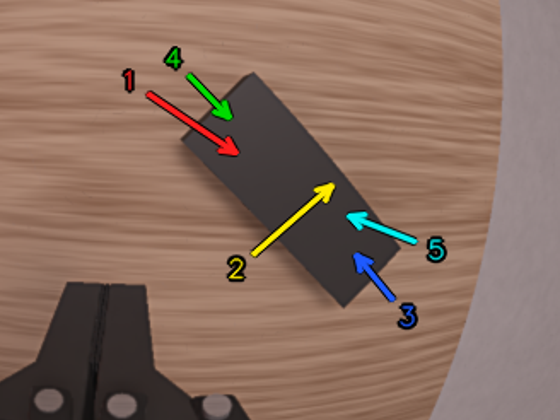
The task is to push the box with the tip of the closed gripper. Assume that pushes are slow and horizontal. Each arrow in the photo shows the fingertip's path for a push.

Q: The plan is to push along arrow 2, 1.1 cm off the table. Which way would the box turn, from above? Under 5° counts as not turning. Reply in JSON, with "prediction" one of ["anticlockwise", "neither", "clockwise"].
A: {"prediction": "anticlockwise"}
